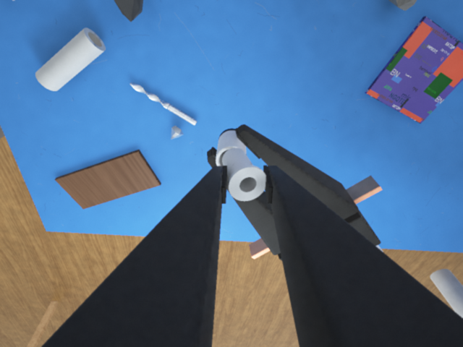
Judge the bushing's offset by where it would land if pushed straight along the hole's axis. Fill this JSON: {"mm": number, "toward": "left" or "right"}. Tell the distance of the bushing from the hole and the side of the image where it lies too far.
{"mm": 2, "toward": "right"}

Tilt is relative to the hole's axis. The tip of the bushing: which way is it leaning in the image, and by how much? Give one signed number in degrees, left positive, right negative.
14°

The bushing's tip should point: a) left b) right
b

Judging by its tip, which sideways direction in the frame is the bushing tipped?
Left

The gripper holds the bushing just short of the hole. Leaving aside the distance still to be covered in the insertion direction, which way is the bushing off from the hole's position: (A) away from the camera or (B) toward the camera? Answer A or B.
B

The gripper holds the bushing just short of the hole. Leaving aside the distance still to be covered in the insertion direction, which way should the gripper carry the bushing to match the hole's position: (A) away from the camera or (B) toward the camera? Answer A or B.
A
